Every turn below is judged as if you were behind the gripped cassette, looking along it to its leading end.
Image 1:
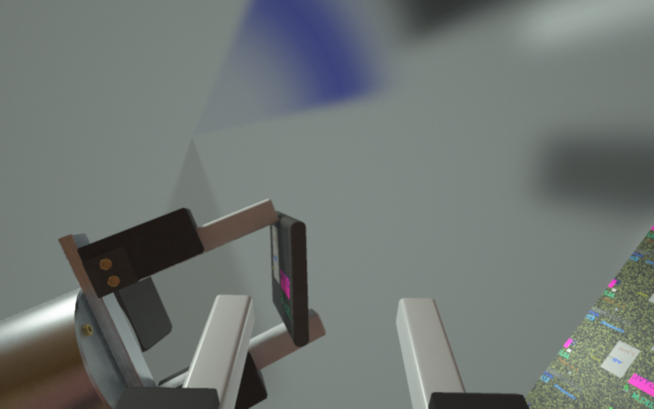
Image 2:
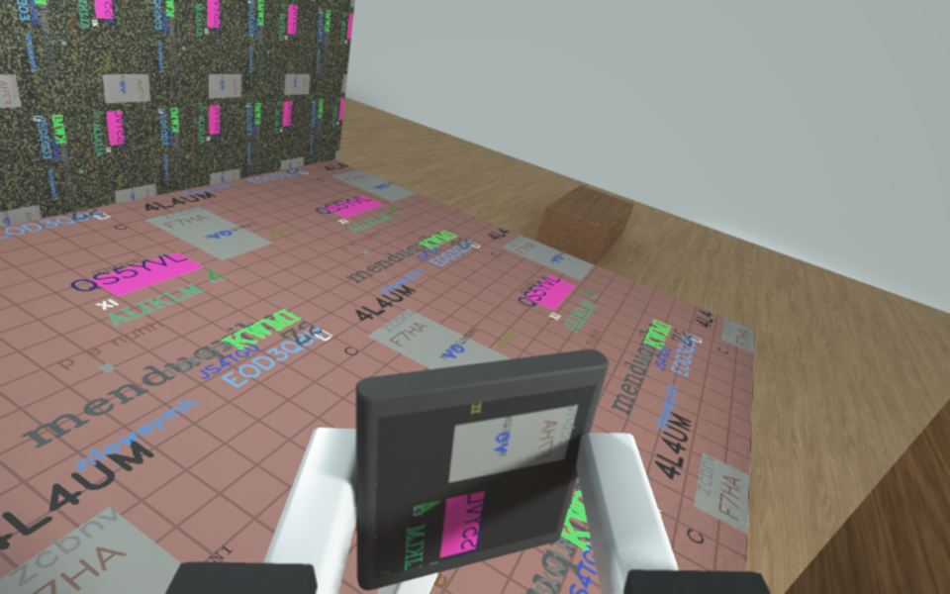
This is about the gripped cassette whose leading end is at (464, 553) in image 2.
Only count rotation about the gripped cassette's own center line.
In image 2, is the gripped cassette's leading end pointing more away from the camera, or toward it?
away

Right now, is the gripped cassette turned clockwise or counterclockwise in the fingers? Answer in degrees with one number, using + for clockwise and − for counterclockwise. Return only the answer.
-19.9
